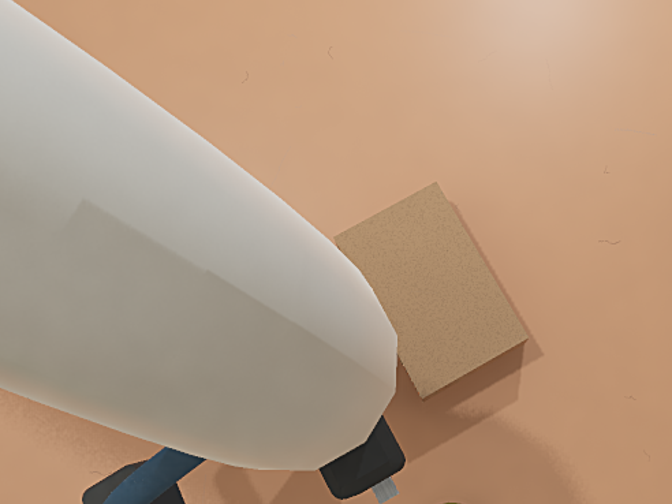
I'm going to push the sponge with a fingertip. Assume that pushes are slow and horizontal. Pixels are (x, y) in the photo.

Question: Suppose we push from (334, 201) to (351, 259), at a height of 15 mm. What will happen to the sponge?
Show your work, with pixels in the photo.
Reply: In the photo, it goes mostly down.
The center of mass is at (429, 291).
The push's line passes left of the center of mass.
Pushing down, left of the center of mass, turns it counterclockwise.
Answer: It slides, and turns counterclockwise by about 10° (seen from above).
